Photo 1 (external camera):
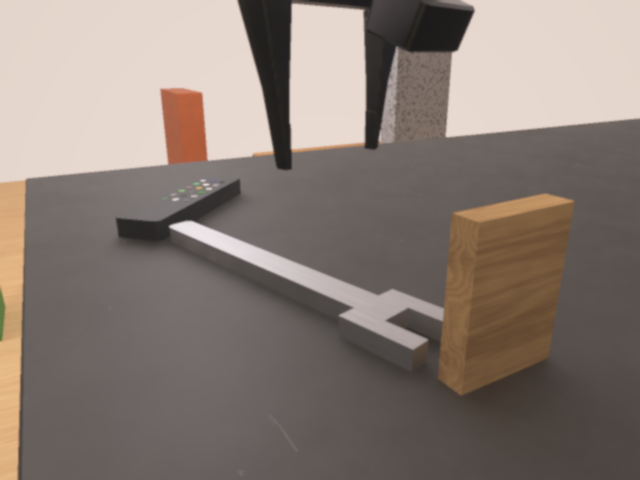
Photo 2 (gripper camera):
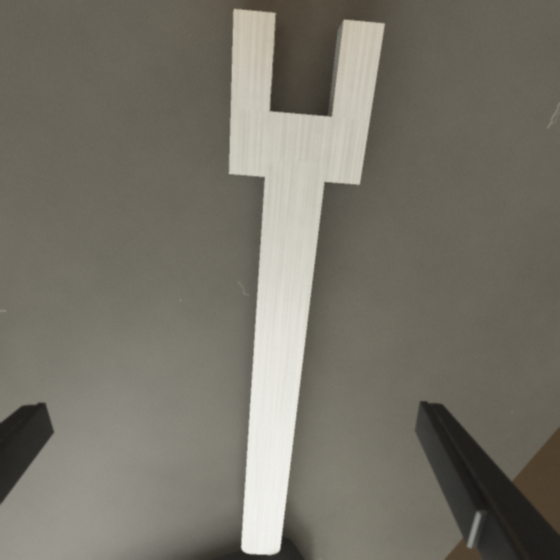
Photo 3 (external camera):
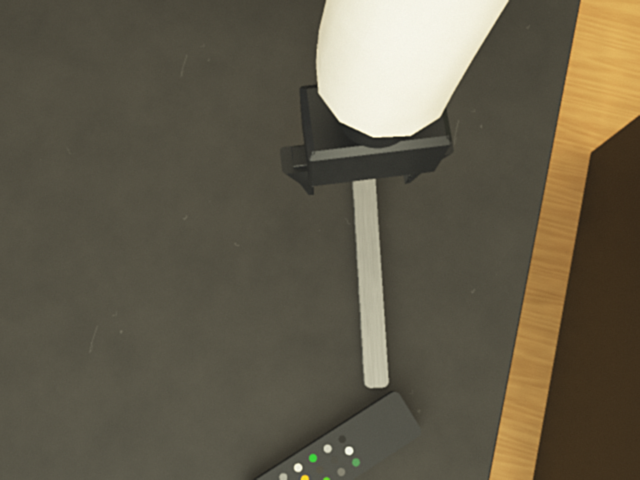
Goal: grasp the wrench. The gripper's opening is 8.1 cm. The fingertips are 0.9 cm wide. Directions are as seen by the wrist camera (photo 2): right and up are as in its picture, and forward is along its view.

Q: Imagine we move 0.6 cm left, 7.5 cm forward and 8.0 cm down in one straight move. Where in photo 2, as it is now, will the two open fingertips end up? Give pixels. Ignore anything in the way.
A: (146, 541) and (337, 540)

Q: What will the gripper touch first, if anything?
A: Nothing

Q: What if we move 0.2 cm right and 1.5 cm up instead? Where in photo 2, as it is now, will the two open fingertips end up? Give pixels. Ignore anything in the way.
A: (60, 349) and (426, 348)
